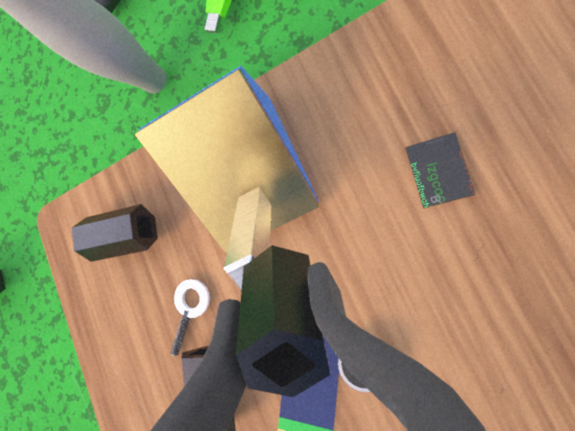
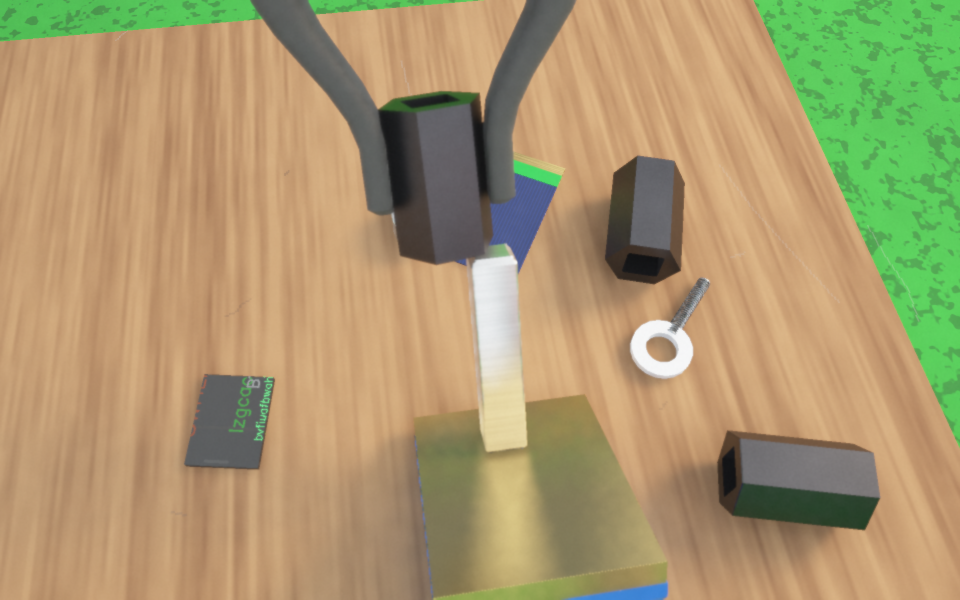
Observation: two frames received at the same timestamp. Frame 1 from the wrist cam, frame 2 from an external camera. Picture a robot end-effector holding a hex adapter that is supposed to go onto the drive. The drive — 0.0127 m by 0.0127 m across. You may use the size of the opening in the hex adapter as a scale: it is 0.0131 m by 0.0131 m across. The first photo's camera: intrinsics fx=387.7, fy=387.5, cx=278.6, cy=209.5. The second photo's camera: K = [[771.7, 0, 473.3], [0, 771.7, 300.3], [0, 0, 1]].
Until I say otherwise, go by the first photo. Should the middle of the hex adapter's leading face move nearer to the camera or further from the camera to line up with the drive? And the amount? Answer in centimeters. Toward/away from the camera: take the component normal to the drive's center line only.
further, 0.18 cm
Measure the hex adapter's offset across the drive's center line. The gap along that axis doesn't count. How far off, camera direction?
1.8 mm too close to the camera.
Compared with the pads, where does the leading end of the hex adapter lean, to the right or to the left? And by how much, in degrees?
left, 1.4°
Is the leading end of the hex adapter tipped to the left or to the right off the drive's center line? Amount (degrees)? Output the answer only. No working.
left, 1.6°
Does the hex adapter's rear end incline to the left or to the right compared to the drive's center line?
right
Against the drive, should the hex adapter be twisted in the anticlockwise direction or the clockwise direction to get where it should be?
clockwise
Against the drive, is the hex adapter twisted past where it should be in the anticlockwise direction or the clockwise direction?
anticlockwise
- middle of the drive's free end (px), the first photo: (245, 276)
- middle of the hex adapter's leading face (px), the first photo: (279, 275)
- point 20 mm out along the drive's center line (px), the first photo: (241, 313)
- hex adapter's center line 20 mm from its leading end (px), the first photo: (281, 313)
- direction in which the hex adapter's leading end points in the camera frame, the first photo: [-0.03, -0.46, 0.88]
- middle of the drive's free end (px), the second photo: (490, 252)
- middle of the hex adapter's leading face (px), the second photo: (447, 246)
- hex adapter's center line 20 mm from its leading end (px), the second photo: (439, 177)
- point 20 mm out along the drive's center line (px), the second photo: (485, 181)
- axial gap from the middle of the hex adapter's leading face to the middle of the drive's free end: 0.10 cm
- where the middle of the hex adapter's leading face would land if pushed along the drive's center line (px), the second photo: (447, 249)
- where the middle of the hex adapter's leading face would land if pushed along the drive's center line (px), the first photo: (279, 273)
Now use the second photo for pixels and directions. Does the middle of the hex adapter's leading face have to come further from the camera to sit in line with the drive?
no
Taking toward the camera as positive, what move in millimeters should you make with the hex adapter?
4.2 mm
